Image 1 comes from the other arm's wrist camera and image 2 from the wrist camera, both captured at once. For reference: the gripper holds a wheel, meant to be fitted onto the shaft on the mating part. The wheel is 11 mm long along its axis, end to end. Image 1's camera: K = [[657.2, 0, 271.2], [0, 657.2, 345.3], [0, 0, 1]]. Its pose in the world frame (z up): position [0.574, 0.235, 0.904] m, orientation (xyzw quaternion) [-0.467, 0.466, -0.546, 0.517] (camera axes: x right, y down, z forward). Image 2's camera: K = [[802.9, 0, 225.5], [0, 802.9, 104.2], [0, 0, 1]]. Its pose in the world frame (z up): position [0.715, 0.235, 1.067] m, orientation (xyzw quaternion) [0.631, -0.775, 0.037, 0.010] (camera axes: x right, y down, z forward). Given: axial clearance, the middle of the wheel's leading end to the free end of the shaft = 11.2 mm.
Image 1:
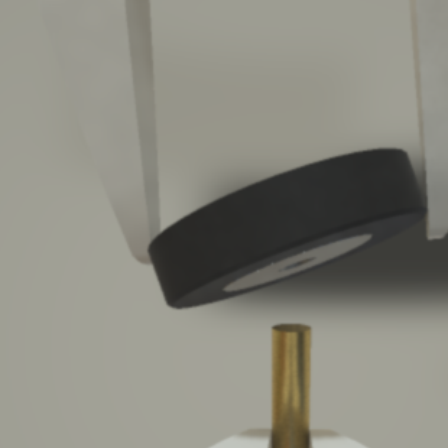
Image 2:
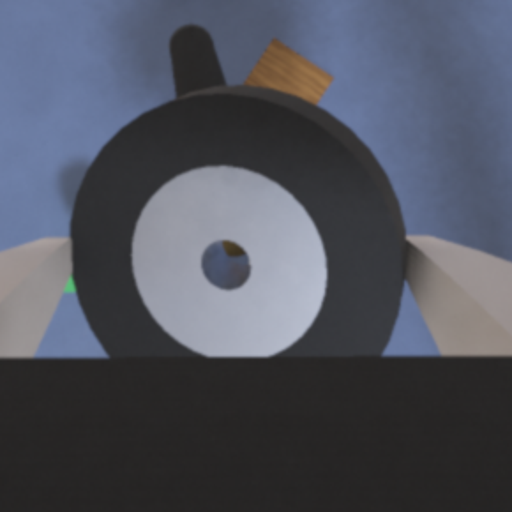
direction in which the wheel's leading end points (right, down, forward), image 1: [0.34, 0.94, 0.00]
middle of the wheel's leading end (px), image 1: (297, 264)
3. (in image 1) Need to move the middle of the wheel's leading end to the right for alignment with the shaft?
no
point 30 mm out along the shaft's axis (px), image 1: (293, 161)
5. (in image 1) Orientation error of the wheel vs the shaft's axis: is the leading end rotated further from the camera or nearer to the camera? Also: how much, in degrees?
14° nearer
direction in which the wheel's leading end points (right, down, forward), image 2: [0.28, -0.14, 0.95]
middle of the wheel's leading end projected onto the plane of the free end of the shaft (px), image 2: (237, 210)
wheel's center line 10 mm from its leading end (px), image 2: (228, 262)
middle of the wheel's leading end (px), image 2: (245, 242)
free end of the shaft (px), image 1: (291, 327)
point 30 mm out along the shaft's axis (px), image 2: (258, 340)
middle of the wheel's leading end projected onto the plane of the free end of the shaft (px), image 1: (296, 321)
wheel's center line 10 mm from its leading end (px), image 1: (279, 215)
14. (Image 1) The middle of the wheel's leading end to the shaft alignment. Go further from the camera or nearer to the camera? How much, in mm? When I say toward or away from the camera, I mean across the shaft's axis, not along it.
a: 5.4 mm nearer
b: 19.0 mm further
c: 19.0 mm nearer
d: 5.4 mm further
a
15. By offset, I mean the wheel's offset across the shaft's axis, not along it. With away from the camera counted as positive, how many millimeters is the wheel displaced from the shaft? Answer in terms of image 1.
5.4 mm
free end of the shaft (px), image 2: (235, 238)
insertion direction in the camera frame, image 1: [0.00, 0.97, 0.25]
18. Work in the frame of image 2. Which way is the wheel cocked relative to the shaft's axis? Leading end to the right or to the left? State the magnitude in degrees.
19° right
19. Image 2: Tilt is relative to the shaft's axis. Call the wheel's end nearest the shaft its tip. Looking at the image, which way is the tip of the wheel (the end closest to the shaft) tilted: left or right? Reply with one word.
right
